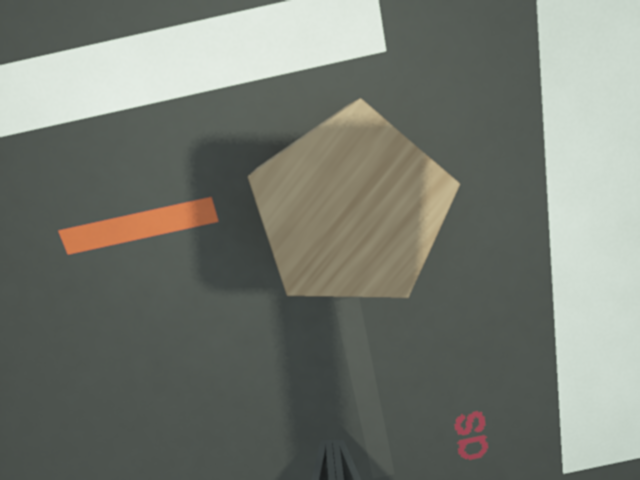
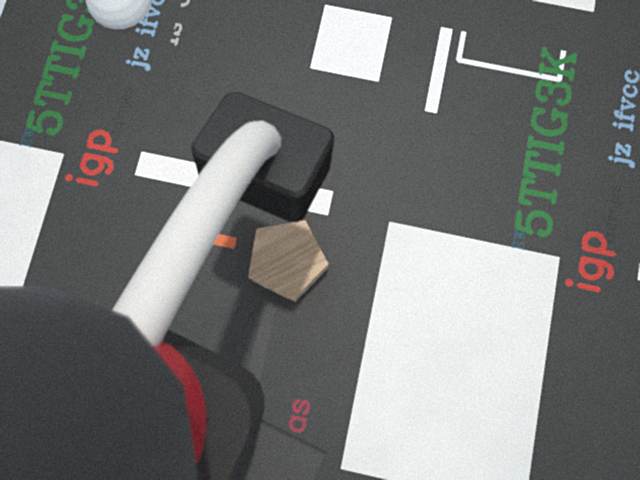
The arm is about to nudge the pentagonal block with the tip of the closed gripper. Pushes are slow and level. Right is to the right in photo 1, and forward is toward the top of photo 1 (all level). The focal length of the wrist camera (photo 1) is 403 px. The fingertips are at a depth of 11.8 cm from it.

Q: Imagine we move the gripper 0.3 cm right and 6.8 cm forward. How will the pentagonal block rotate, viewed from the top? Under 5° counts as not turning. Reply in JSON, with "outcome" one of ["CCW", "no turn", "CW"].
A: {"outcome": "no turn"}

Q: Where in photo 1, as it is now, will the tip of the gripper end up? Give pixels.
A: [346, 228]

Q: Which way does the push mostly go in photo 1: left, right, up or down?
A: up

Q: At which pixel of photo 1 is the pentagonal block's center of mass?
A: [348, 205]

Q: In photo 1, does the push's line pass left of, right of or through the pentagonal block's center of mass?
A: Through it

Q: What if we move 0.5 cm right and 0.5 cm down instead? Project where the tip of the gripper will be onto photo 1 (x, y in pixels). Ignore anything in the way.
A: [345, 442]

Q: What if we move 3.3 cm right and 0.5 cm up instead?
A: [447, 464]

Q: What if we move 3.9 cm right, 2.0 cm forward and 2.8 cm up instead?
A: [523, 471]
